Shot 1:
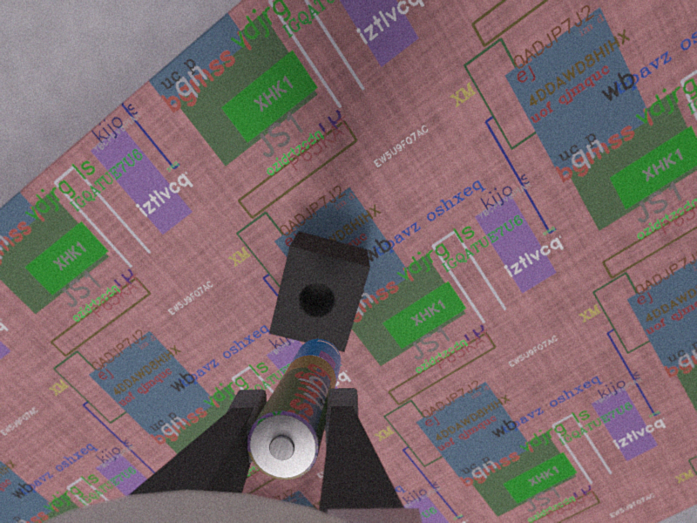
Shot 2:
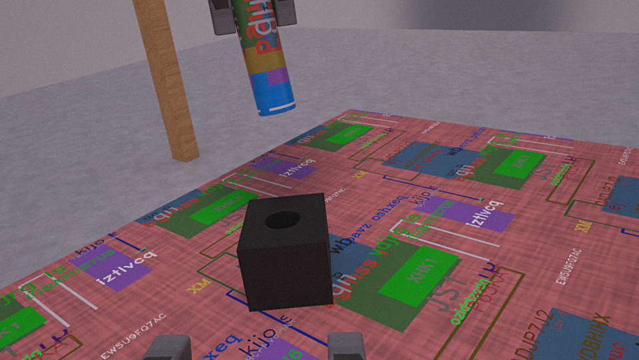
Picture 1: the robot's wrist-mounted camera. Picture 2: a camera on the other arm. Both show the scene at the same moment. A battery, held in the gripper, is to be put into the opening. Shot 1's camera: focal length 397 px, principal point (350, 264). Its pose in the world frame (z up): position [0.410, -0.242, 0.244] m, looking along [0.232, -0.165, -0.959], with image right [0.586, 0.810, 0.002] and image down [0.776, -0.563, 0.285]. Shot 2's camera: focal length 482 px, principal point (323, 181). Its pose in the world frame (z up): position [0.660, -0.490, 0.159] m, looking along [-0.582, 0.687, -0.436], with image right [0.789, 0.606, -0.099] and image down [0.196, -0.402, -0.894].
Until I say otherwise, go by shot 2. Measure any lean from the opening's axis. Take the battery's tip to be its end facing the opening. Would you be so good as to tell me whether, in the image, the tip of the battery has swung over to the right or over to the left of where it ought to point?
It has swung 5° over to the right.
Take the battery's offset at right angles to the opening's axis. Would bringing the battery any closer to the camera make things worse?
Yes
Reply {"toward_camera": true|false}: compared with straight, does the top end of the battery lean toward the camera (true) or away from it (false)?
{"toward_camera": false}
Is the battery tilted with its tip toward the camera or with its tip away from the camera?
It's tilted 9° with its tip toward the camera.
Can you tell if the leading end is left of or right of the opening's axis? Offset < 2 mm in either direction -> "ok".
right
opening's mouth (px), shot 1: (316, 300)
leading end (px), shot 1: (318, 360)
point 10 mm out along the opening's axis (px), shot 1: (315, 306)
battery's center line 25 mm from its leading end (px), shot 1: (309, 382)
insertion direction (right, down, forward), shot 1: [0.00, -0.28, 0.96]
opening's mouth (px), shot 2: (282, 218)
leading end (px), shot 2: (277, 111)
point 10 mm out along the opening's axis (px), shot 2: (280, 204)
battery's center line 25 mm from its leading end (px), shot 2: (266, 65)
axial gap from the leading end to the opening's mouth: 68 mm
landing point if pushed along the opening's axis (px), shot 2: (293, 218)
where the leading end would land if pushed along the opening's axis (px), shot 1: (326, 304)
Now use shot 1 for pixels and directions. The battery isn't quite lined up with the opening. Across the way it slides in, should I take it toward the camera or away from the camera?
toward
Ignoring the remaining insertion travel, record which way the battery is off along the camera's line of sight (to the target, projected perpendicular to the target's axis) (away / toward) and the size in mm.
Away, 1 mm
